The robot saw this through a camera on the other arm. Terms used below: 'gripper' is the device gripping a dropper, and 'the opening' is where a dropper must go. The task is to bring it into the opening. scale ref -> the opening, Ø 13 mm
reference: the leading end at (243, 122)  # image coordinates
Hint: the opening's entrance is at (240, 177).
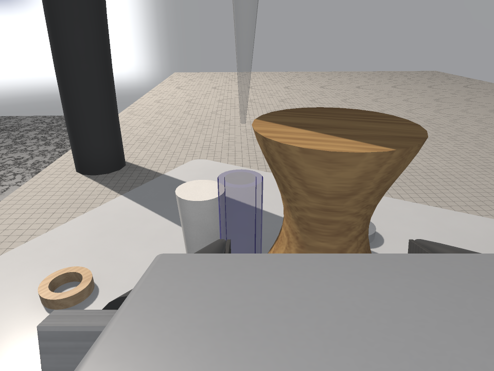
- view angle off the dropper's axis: 64°

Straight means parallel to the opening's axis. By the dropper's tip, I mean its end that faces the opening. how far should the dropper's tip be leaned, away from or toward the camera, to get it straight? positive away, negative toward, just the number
-12°

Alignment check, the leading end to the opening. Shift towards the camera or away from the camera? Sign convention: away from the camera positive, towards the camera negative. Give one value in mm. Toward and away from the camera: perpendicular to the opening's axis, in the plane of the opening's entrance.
-3.6

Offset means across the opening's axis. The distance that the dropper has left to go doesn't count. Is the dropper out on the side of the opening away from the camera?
Yes
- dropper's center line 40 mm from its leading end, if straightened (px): (242, 5)
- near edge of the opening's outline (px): (240, 184)
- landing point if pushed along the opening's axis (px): (243, 174)
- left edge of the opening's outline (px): (224, 178)

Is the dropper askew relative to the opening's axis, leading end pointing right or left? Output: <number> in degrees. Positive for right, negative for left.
-1

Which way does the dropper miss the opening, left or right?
right

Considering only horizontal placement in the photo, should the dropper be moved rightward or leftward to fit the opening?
It should be moved leftward.
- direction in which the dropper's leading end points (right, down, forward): [-0.02, 0.80, 0.60]
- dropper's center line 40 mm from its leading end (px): (245, 7)
